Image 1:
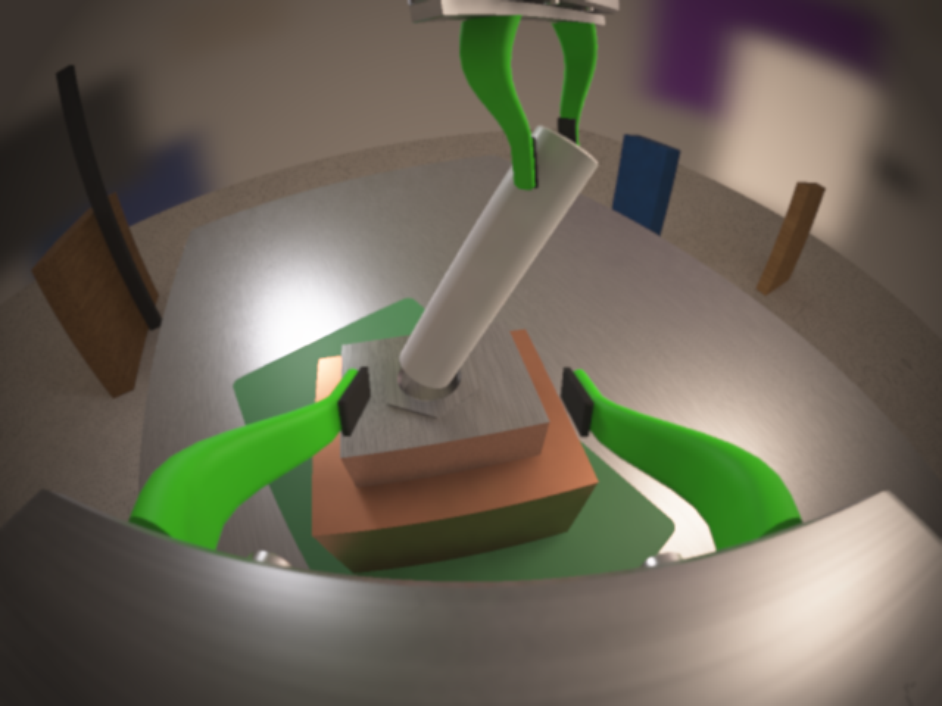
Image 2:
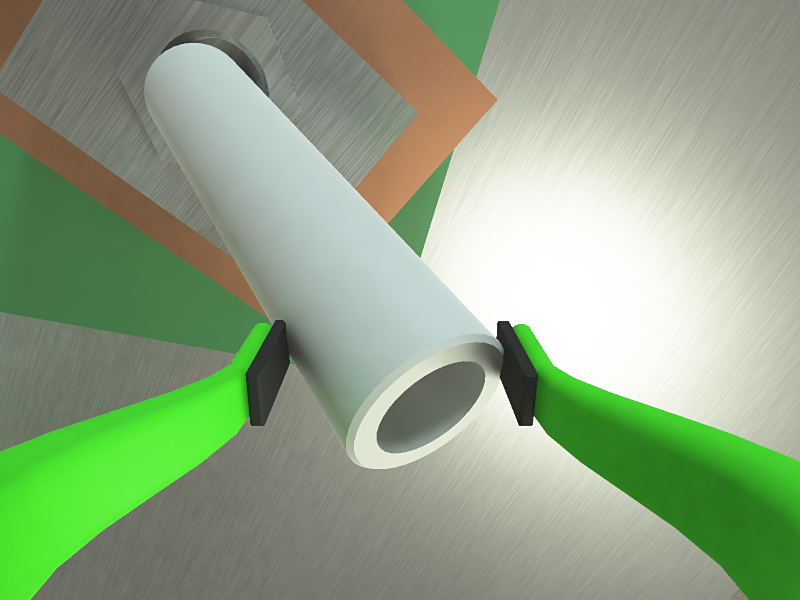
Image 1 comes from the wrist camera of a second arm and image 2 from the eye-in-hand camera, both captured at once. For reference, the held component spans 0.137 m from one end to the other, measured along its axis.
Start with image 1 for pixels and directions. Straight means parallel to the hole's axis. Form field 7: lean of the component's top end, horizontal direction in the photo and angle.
Right, 31°
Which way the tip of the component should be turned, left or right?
It should be turned to the right.
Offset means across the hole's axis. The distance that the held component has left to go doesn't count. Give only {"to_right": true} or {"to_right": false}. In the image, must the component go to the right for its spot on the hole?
{"to_right": true}
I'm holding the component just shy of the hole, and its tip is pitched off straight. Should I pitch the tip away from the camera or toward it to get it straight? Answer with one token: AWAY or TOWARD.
AWAY
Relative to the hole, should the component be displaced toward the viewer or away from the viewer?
Away from the viewer
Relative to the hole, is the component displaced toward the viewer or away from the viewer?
Toward the viewer
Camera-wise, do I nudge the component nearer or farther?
farther
